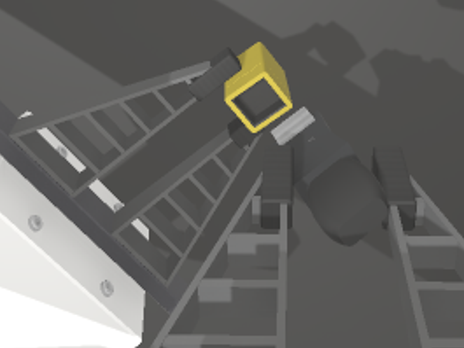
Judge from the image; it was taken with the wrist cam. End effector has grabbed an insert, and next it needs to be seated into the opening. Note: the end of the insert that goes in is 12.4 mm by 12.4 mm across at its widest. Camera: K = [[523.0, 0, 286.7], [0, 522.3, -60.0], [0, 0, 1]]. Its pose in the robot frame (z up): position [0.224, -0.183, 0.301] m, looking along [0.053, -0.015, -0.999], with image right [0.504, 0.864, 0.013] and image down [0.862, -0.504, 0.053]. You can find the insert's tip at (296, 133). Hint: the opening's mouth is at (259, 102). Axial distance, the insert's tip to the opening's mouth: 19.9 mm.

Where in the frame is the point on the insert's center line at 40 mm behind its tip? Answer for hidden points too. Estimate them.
(353, 208)

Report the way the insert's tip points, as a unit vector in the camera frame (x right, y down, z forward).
[-0.31, -0.09, 0.95]

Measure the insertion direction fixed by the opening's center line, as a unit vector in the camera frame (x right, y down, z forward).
[-0.12, -0.24, 0.96]

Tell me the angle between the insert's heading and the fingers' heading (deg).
23°

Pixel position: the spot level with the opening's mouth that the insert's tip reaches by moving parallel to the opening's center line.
(288, 98)

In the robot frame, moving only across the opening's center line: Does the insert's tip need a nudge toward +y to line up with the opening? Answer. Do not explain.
No

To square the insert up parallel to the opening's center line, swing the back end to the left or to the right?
Left

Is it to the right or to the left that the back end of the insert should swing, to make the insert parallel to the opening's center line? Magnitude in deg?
Left, 12°

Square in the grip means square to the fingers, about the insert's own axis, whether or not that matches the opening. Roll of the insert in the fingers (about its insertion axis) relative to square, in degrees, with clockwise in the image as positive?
-32°

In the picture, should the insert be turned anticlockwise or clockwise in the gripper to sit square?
clockwise

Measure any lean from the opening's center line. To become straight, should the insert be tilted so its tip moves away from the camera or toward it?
It should be tilted so its tip moves toward the camera.

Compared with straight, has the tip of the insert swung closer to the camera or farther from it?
farther

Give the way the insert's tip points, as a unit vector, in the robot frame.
[-0.18, -0.24, -0.95]

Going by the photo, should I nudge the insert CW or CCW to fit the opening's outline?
Nudge it 5° CCW.

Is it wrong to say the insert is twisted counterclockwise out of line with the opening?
Yes

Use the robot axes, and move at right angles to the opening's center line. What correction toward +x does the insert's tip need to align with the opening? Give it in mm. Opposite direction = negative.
-4.2
